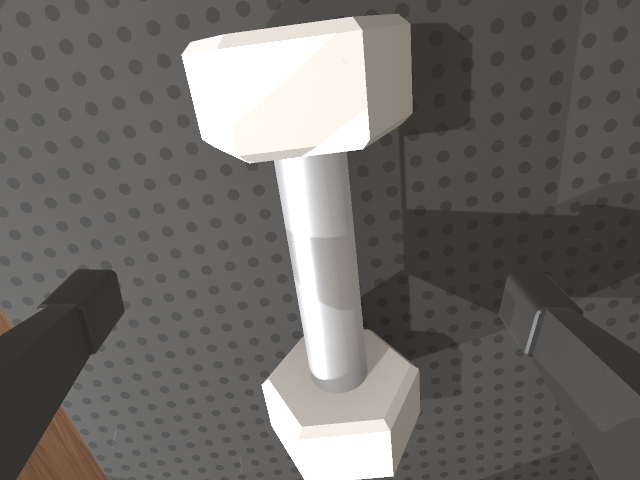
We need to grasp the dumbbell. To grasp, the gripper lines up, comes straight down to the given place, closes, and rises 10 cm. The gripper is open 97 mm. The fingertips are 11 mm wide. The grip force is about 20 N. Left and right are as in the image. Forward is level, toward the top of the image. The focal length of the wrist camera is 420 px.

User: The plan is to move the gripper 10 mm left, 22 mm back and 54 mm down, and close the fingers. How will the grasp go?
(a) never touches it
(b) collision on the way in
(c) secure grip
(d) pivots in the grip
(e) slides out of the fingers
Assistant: c

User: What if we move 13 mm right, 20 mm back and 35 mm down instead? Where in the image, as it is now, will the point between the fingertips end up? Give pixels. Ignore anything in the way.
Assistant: (351, 286)

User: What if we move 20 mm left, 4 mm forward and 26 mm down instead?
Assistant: (248, 237)
